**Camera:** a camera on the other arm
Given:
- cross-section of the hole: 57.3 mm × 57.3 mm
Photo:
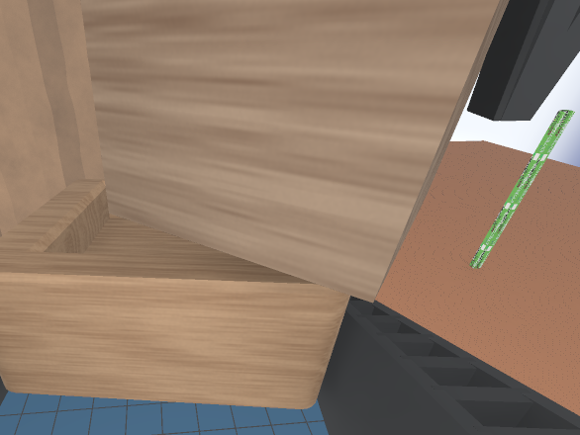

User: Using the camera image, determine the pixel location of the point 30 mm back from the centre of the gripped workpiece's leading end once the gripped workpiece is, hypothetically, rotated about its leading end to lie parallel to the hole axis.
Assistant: (300, 49)

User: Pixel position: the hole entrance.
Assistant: (177, 209)

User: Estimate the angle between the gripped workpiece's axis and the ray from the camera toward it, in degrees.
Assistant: 70 degrees

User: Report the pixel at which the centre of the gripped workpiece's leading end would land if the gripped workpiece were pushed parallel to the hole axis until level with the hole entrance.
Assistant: (272, 229)

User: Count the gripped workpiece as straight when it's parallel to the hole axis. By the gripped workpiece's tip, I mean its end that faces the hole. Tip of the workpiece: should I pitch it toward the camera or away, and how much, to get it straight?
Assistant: Toward, 3°

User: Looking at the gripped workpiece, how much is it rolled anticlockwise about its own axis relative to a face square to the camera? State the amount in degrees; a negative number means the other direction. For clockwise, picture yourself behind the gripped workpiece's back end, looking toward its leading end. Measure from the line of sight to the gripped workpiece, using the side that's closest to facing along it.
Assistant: -21

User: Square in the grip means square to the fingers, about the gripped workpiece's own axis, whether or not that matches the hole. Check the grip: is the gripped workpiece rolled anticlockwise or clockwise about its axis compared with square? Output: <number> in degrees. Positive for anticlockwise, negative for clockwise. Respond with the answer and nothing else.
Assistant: -13

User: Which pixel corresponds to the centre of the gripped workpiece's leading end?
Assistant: (276, 204)

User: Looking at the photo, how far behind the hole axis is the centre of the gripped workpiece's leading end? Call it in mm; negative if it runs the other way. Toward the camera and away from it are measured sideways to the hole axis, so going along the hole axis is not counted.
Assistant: -12.3

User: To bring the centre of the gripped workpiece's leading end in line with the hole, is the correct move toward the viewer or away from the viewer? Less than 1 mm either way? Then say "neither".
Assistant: Away

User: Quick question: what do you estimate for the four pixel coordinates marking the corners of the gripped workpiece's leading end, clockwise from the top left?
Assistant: (109, 213), (233, 161), (425, 196), (372, 303)

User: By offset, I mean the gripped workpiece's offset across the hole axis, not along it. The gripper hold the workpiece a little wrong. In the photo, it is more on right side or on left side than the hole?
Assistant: Right side

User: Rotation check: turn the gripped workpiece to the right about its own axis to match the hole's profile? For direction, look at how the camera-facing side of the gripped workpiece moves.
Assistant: Yes

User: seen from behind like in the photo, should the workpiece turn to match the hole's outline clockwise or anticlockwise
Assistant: anticlockwise

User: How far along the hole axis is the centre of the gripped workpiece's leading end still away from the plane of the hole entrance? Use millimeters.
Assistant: 6.3 mm
